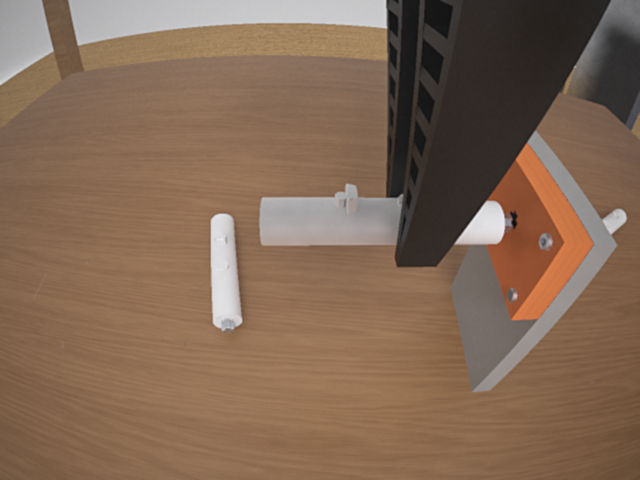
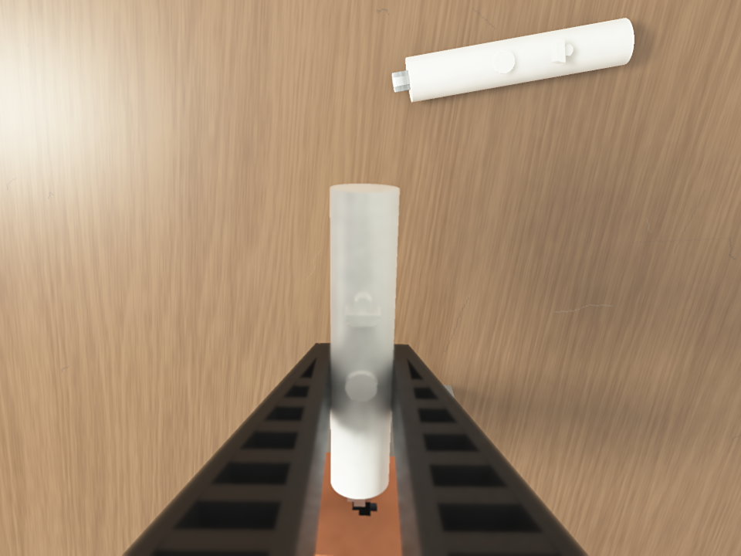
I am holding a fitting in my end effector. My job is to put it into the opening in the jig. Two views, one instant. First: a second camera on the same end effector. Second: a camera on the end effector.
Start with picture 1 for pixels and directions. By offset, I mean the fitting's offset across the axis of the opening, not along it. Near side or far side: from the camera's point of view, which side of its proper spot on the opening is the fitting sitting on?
Near side
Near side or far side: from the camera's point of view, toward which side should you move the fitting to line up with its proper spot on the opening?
Far side
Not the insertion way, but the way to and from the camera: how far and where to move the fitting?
1.1 mm farther from the camera
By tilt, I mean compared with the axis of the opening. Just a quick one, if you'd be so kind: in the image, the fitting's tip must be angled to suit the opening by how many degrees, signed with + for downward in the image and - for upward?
+2°
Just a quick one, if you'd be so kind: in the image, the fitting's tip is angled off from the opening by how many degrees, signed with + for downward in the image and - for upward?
-2°
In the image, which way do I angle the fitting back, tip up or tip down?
Tip down
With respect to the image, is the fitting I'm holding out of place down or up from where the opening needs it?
down
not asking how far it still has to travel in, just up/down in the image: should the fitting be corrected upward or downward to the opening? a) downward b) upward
b
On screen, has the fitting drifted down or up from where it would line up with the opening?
Down
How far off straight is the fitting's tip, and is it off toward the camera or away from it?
3°, away from the camera
